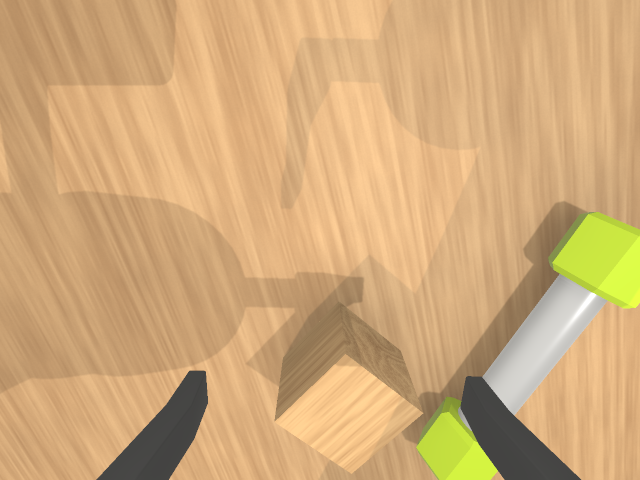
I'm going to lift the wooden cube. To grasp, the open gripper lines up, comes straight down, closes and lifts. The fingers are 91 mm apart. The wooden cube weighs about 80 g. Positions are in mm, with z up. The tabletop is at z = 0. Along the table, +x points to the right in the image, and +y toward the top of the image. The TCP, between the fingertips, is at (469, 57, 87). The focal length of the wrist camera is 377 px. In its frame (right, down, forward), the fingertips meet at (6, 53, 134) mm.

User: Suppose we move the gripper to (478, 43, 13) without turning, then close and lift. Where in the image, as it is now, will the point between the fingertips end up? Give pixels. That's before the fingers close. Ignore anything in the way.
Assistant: (344, 318)

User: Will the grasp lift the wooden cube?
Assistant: No
